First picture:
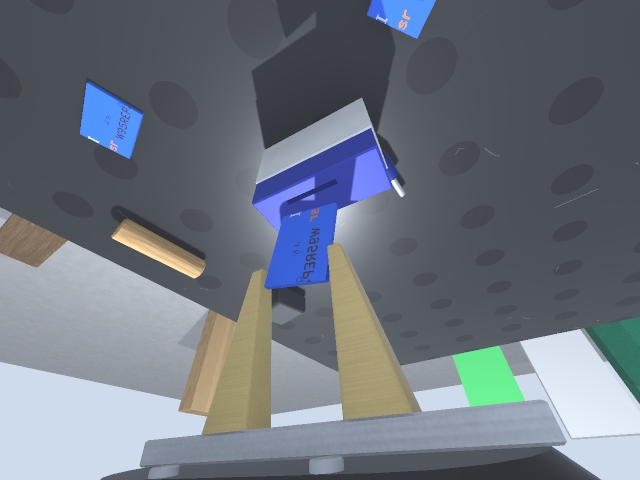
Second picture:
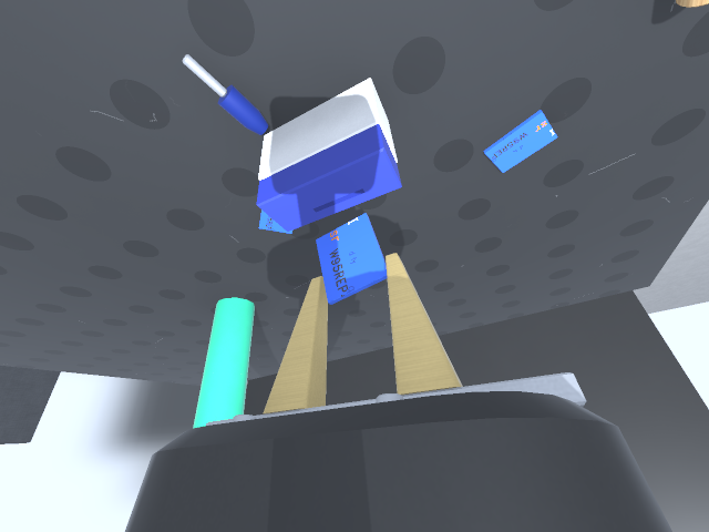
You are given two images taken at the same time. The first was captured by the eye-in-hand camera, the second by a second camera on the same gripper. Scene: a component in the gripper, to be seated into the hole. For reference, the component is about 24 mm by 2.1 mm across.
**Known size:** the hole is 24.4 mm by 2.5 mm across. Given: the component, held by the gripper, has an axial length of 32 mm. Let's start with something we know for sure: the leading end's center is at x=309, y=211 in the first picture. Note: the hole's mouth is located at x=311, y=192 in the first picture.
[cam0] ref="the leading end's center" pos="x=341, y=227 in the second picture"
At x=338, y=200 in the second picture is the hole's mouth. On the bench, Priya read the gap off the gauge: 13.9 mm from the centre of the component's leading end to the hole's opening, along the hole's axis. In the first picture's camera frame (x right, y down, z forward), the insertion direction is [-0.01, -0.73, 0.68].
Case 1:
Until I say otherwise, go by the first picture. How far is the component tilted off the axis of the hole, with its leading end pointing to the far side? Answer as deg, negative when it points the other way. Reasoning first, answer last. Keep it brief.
Leading end at x=309, y=211
30 mm back along its center line: x=295, y=279
If it were straight, that would be at x=307, y=273
The difference has a component of 7.8 px to the far side
At about 1.8 px/mm, that's 7.8 / 1.8 = 4.3 mm
Its rear end leans asin(4.3 / 30) = 8° that way, so its leading end points to the near side
Answer: -8
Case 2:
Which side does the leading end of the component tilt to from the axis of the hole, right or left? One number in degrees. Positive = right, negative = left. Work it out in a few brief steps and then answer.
Leading end at x=309, y=211
30 mm back along its center line: x=295, y=279
If it were straight, that would be at x=307, y=273
The difference has a component of 12.5 px left
At about 3.1 px/mm, that's 12.5 / 3.1 = 4.0 mm
Its rear end leans asin(4.0 / 30) = 8° that way, so its leading end points right
Answer: 8
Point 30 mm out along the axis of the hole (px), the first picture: x=310, y=243
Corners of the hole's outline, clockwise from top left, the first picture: x=285, y=200, x=335, y=178, x=338, y=183, x=289, y=204
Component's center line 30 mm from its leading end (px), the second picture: x=357, y=285
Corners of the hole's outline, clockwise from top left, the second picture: x=312, y=208, x=362, y=188, x=365, y=192, x=315, y=212
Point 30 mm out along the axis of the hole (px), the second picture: x=342, y=258
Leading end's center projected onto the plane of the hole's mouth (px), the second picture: x=339, y=202
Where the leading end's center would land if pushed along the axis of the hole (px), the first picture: x=309, y=190
